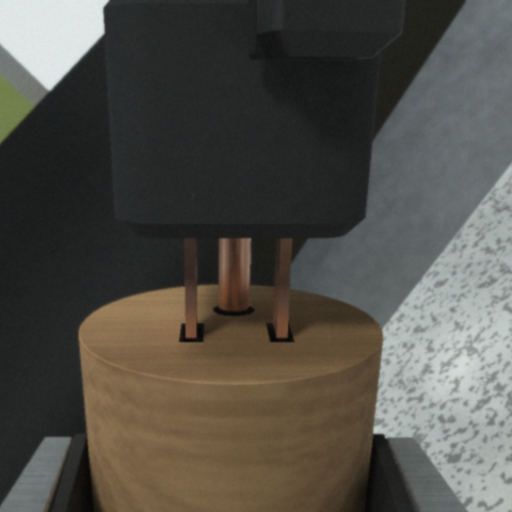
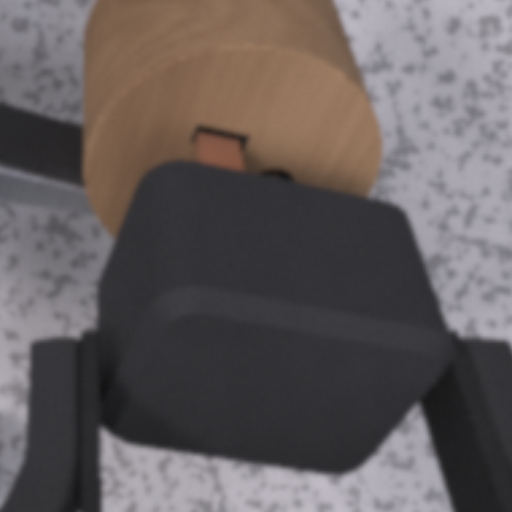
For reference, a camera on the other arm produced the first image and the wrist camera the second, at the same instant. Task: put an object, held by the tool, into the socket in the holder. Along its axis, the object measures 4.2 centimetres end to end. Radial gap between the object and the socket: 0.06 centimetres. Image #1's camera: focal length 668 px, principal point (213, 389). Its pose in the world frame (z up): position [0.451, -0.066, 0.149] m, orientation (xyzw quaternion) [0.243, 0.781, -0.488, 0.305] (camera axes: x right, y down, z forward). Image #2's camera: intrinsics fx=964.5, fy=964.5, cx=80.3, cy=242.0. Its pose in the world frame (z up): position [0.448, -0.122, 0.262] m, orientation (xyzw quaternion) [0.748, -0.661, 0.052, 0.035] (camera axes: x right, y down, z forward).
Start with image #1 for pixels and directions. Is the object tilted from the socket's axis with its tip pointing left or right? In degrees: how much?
0°

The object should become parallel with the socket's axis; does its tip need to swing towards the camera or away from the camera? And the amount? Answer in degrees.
0°

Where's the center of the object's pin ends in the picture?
(234, 321)

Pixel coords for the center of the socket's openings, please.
(234, 321)

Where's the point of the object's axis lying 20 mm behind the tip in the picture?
(236, 183)

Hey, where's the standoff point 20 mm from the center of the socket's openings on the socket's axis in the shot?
(236, 184)

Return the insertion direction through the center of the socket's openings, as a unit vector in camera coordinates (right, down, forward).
[0.00, 0.91, 0.41]

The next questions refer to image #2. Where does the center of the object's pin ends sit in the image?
(233, 177)

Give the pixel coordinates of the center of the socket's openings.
(236, 177)

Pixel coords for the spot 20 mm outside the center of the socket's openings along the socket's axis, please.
(253, 272)

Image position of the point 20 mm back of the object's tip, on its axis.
(249, 272)

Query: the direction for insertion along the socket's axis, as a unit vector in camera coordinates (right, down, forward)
[0.00, -0.70, 0.72]

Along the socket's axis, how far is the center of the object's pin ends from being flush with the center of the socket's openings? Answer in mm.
0.2 mm

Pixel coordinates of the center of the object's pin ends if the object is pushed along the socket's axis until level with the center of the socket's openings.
(233, 176)

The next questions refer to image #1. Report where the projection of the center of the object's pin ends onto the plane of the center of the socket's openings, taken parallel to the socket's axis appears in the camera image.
(234, 322)
